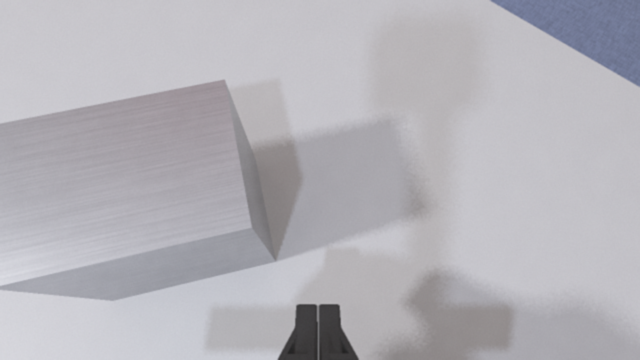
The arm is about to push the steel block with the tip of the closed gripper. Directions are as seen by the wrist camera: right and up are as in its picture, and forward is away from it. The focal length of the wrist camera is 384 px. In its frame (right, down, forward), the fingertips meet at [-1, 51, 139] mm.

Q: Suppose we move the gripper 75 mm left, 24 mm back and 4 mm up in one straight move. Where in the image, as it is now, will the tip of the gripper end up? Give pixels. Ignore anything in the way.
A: [65, 335]

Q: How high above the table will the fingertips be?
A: 77 mm

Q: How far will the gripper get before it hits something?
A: All the way

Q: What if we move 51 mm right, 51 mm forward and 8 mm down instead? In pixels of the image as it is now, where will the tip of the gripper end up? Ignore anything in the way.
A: [421, 299]

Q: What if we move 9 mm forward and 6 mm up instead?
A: [318, 296]

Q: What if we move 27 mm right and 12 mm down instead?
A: [393, 354]
